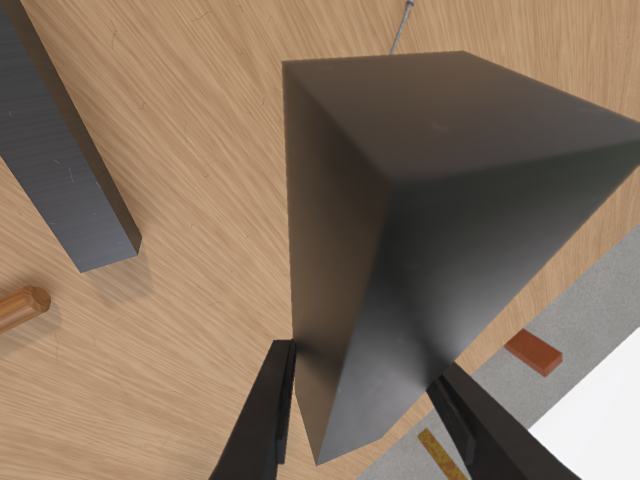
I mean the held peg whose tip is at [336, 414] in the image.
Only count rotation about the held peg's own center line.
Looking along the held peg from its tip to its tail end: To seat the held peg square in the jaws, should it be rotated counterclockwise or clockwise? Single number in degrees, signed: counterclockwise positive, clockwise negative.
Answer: 19
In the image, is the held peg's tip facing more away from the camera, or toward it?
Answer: away
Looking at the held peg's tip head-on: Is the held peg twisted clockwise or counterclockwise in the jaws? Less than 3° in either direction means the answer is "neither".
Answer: clockwise
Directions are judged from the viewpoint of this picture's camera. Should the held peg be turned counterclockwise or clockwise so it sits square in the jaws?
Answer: clockwise
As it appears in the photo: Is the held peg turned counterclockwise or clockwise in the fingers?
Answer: counterclockwise
